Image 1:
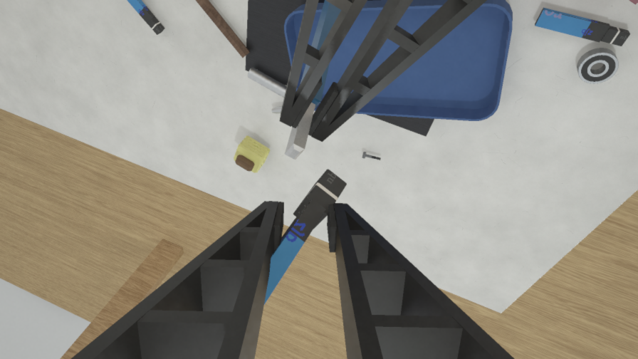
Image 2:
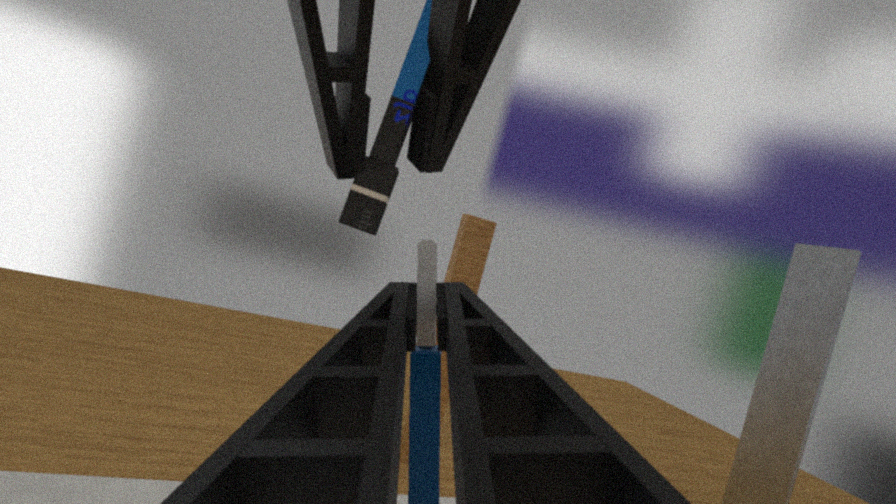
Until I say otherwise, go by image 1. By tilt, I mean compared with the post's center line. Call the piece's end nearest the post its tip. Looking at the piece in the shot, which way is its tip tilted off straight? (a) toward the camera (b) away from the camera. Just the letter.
b
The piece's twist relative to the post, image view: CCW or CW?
CCW
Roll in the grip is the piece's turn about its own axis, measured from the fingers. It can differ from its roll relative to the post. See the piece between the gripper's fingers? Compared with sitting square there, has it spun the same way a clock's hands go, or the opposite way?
It has spun the same way as a clock's hands, by 26°.
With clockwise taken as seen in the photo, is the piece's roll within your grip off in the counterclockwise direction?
No
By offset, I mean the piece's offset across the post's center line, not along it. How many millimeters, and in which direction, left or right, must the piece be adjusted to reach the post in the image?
15.9 mm, left
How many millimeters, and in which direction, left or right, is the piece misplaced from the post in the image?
15.9 mm, right
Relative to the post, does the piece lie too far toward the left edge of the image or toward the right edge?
It lies too far toward the right edge.
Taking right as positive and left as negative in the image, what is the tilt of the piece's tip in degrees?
18°
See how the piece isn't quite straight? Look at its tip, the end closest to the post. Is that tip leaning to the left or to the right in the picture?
Right
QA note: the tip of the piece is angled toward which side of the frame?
Right
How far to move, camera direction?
9.6 mm toward the camera.
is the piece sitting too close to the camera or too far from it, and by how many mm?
too far from the camera, 9.6 mm
